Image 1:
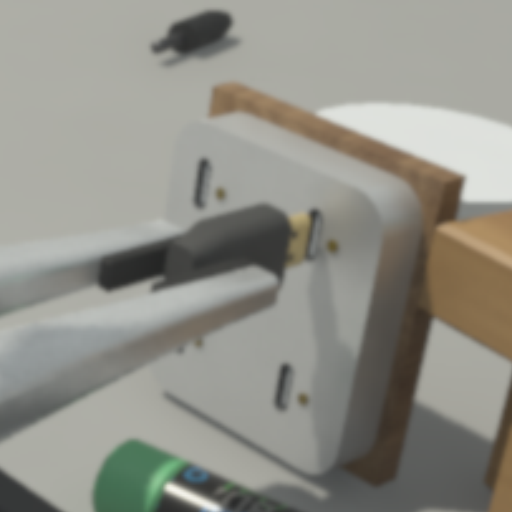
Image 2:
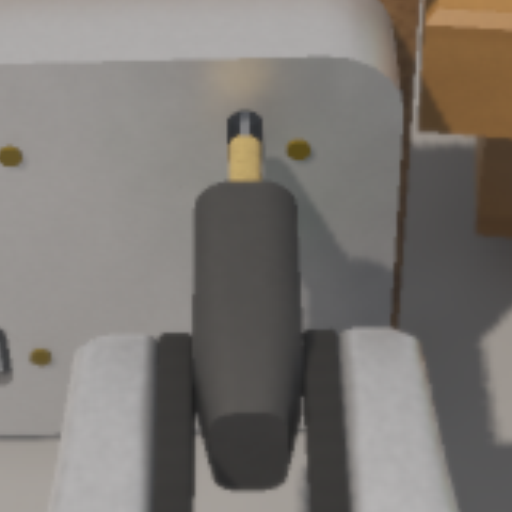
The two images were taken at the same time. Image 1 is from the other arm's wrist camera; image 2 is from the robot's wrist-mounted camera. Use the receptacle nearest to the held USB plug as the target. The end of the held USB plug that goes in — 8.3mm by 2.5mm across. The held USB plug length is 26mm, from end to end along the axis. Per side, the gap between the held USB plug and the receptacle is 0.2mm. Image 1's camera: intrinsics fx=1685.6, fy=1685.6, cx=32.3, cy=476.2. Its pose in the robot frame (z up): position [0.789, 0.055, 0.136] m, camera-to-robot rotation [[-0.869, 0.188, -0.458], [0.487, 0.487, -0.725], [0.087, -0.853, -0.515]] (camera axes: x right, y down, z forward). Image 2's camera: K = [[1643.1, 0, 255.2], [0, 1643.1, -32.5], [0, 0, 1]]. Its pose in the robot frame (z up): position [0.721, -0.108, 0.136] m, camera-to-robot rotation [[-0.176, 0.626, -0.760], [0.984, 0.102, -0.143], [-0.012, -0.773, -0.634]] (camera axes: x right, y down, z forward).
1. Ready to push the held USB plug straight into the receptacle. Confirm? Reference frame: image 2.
Yes. It's lined up and straight, so slide it straight in.
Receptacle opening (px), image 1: (311, 235)
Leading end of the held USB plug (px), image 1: (301, 238)
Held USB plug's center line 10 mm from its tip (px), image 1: (256, 252)
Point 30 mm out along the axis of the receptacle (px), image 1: (171, 277)
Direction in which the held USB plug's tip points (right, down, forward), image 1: [0.76, -0.28, 0.59]
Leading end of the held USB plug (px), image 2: (245, 169)
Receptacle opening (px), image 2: (245, 149)
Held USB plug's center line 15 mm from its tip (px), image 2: (247, 320)
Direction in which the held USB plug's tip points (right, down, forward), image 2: [-0.02, -0.64, 0.77]
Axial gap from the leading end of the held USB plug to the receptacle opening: 0.0023 m
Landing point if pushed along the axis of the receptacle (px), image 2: (245, 149)
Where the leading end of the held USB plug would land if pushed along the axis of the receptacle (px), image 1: (311, 235)
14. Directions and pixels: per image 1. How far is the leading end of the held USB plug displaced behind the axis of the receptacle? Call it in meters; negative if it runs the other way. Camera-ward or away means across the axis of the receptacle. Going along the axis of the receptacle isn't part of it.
0.0000
